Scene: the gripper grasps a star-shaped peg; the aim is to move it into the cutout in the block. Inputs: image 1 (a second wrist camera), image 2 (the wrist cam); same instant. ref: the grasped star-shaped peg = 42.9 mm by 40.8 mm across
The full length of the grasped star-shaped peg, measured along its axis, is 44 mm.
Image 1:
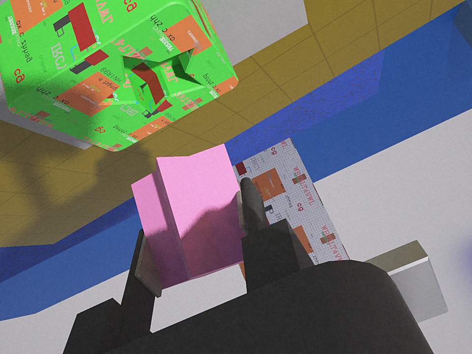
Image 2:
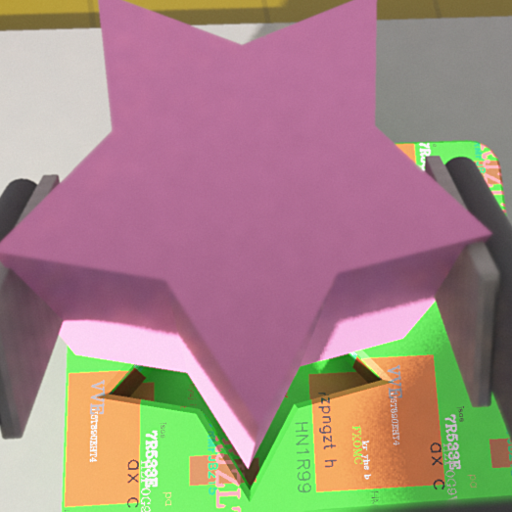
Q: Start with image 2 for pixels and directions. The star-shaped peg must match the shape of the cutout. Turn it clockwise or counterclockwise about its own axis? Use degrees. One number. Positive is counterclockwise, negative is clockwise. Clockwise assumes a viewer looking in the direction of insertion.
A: -1
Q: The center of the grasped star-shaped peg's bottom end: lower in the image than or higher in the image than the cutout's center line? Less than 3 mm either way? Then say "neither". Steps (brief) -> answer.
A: Leading end at [241, 294], cutout at [245, 341]
Gap along the axis ≈ 42.2 mm
Pushed straight in, it lands at [254, 348]
Its miss has a component of 6.6 px down in the image
Scale that way ≈ 5.57 px/mm
Offset = 6.6 / 5.57 = 1.2 mm
Answer: neither
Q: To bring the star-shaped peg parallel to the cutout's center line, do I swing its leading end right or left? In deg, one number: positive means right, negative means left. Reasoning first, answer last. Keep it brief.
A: Leading end at [241, 294]
30 mm back along its center line: [244, 219]
If it were straight, that would be at [224, 228]
The difference has a component of 20.0 px right
At about 9.77 px/mm, that's 20.0 / 9.77 = 2.0 mm
Its back end leans asin(2.0 / 30) = 4° that way, so its leading end points left
Answer: 4
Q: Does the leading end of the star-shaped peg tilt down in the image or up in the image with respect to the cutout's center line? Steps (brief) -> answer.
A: Leading end at [241, 294]
30 mm back along its center line: [244, 219]
If it were straight, that would be at [224, 228]
The difference has a component of 9.3 px up in the image
At about 9.28 px/mm, that's 9.3 / 9.28 = 1.0 mm
Its back end leans asin(1.0 / 30) = 2° that way, so its leading end points down in the image
Answer: down
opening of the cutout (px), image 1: [156, 84]
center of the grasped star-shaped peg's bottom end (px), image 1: [183, 167]
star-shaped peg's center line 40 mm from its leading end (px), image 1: [213, 261]
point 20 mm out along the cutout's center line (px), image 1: [170, 122]
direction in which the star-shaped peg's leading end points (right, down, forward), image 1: [-0.32, -0.92, 0.24]
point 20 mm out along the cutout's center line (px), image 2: [238, 319]
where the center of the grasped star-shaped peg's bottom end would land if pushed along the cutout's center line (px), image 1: [151, 85]
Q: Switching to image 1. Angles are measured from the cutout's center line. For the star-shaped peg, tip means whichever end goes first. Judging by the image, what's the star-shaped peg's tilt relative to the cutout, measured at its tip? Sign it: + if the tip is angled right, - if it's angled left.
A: 3°
